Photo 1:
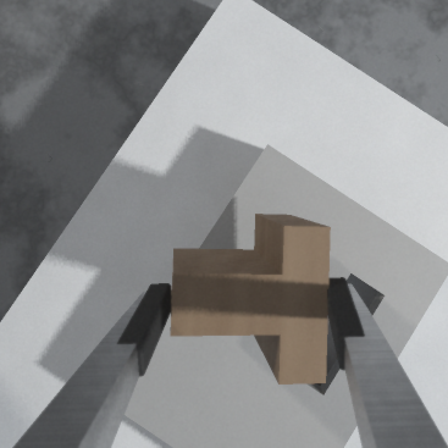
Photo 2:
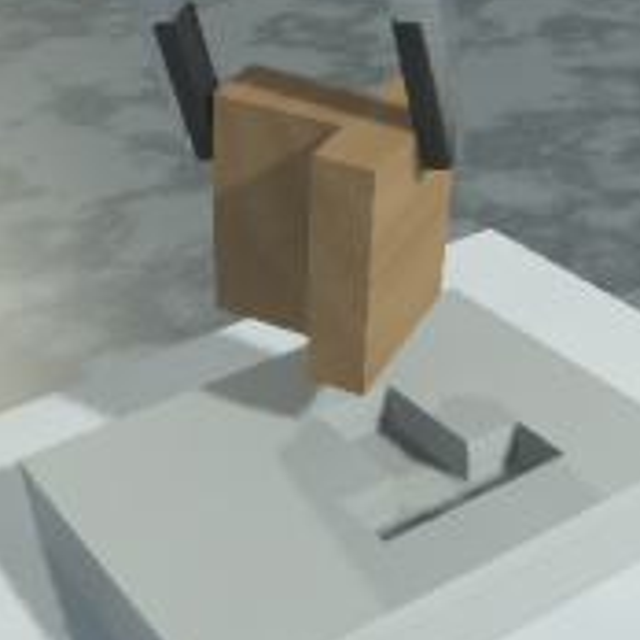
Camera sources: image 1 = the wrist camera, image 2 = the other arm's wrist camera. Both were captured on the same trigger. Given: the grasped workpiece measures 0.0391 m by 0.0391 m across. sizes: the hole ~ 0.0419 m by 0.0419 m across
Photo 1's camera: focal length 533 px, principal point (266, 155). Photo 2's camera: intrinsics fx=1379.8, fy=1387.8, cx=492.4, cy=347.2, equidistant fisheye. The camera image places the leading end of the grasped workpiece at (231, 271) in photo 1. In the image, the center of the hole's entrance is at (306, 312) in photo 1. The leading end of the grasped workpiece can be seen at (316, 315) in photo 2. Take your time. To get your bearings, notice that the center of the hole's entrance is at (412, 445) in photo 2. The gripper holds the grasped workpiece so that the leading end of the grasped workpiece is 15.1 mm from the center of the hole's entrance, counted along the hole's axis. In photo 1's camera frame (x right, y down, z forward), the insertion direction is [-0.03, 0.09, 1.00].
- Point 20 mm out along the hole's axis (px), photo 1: (313, 325)
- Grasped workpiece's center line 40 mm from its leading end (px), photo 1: (247, 297)
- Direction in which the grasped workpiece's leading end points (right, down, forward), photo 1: [-0.17, 0.04, 0.98]
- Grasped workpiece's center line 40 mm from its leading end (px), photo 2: (322, 140)
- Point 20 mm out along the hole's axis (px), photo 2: (407, 356)
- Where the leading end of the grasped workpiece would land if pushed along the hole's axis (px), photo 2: (322, 378)
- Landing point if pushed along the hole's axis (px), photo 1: (232, 266)
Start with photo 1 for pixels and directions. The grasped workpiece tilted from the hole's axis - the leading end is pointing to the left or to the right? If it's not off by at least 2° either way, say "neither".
Left
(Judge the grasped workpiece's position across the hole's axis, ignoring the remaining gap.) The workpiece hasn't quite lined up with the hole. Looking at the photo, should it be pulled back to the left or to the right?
It should be pulled back to the right.
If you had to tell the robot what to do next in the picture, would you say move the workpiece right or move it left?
I'd say move it right.
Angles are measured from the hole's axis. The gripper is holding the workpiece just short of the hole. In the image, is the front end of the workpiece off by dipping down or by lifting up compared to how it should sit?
up
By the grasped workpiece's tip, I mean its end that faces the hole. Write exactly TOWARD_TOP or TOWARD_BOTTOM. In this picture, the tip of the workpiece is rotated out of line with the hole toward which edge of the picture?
TOWARD_TOP
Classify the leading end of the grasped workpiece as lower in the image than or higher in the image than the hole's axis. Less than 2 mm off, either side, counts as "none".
Higher
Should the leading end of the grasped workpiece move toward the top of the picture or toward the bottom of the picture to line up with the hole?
Down
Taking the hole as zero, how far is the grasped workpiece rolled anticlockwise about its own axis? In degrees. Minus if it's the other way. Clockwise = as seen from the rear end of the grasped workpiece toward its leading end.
31.4
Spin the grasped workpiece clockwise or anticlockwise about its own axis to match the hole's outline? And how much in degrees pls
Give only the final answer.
Clockwise, 31.4°
